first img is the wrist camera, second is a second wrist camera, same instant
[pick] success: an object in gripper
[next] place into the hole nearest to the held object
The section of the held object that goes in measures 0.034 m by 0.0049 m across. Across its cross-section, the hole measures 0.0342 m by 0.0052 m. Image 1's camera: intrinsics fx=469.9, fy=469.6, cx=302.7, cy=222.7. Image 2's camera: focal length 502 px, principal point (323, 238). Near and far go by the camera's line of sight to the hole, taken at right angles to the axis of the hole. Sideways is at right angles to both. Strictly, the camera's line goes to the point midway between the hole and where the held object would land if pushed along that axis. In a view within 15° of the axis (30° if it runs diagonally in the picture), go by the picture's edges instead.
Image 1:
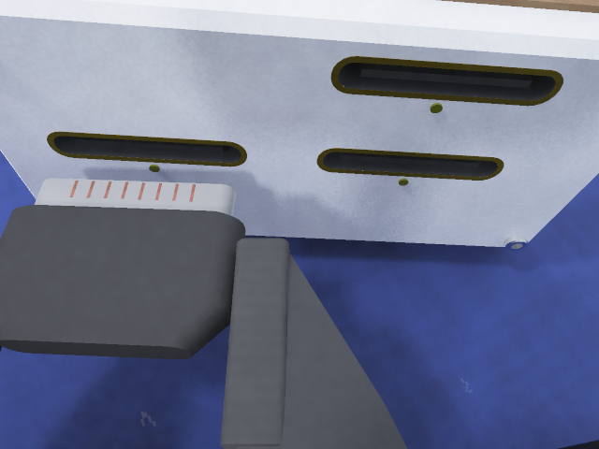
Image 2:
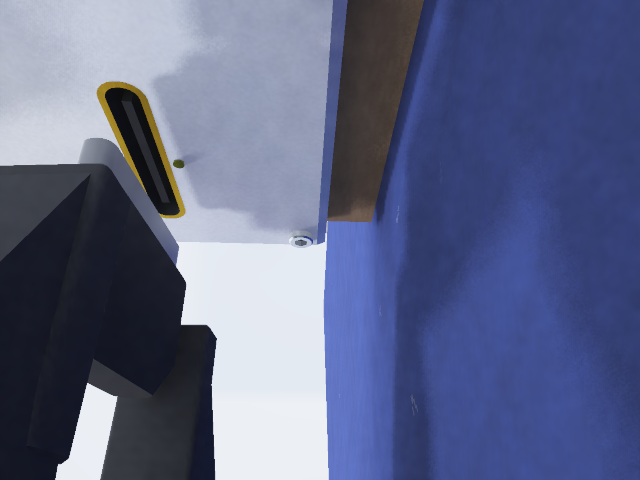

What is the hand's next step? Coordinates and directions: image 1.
Twist the object 5° clockwise, as seen from its rear end. Then push it straight in.

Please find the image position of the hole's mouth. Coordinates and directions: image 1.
(149, 149)

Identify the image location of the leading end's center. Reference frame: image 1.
(140, 188)

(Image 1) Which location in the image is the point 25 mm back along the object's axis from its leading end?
(103, 324)

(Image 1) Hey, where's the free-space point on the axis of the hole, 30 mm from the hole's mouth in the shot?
(114, 300)

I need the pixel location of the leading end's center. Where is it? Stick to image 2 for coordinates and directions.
(139, 203)

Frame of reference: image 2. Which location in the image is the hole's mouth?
(148, 162)

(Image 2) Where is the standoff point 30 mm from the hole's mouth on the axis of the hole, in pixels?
(111, 323)

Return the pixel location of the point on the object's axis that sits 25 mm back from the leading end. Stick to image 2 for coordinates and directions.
(107, 350)

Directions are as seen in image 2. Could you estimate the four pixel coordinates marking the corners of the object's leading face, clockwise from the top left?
(78, 138), (113, 137), (181, 249), (157, 249)

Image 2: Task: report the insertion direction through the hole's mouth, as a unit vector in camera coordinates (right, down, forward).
[0.00, -0.86, 0.51]

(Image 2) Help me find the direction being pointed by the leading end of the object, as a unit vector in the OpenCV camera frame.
[0.00, -0.88, 0.48]

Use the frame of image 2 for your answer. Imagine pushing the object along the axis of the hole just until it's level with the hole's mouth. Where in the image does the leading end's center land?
(148, 162)

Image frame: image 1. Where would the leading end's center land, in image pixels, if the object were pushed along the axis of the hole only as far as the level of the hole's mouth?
(149, 150)

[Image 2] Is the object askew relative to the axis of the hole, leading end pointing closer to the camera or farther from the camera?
closer

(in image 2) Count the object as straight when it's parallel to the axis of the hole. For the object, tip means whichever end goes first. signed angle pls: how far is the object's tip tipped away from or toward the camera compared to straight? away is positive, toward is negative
-2°
